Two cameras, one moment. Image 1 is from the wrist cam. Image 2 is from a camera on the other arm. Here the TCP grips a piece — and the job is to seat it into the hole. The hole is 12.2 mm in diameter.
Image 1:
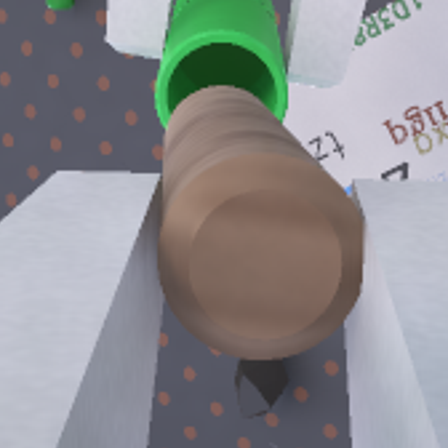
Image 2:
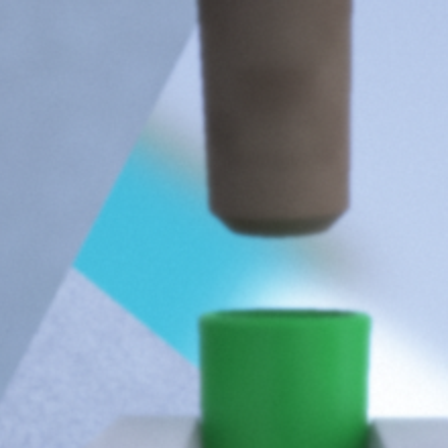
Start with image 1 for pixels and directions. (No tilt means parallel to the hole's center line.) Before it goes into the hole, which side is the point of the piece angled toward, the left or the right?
It's angled toward the left.
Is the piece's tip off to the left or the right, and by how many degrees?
The left, 3°
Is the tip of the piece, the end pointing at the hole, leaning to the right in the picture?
No
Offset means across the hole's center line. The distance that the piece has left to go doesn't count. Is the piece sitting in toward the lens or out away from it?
out
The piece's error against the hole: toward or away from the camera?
Away
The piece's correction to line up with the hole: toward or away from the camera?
Toward
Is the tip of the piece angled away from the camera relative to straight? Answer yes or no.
yes
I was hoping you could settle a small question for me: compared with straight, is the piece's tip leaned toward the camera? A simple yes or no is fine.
No
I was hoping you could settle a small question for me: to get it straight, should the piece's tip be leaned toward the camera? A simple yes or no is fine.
Yes
